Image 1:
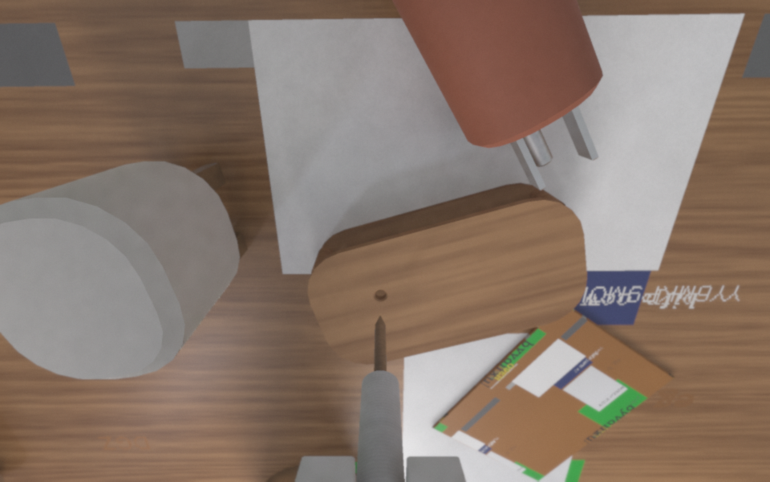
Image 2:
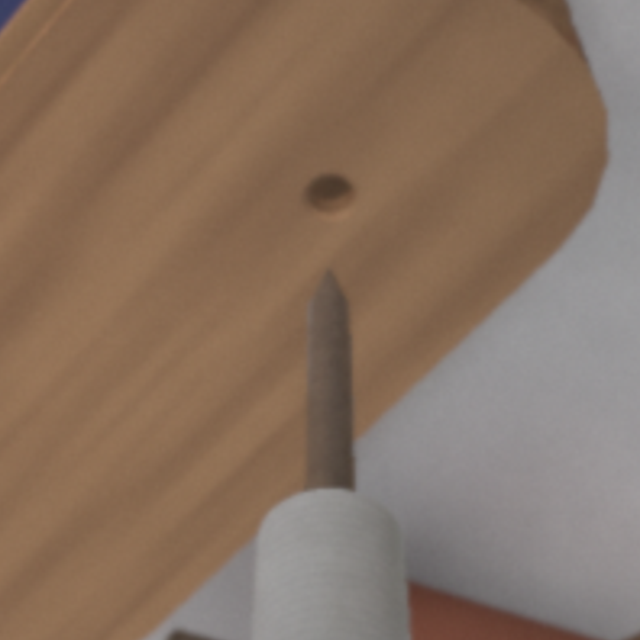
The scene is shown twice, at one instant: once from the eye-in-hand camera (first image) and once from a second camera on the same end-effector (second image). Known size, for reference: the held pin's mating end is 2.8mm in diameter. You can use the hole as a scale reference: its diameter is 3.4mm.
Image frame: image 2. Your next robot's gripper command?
It's lined up and straight, so push it straight in.
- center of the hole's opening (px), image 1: (380, 295)
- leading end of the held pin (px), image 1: (380, 316)
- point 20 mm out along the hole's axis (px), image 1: (380, 339)
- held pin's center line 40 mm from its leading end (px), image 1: (380, 458)
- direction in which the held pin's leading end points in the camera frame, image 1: [0.00, -0.42, 0.91]
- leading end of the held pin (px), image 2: (329, 271)
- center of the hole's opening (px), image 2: (331, 197)
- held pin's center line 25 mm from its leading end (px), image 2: (330, 561)
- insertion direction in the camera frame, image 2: [0.00, -0.40, 0.92]
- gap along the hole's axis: 9.6 mm
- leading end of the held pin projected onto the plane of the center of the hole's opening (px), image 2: (327, 191)
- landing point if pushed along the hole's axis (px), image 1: (380, 296)
